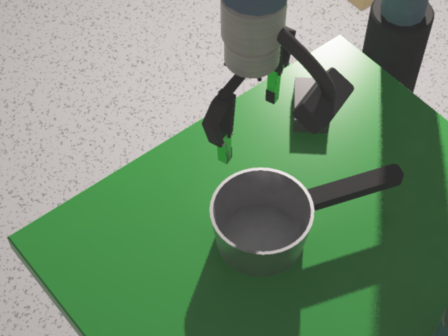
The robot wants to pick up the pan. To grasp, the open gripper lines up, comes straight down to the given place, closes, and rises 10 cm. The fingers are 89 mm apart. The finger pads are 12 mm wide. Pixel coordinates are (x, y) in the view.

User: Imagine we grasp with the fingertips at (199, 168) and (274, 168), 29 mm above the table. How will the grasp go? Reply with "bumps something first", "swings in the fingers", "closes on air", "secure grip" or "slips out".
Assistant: closes on air
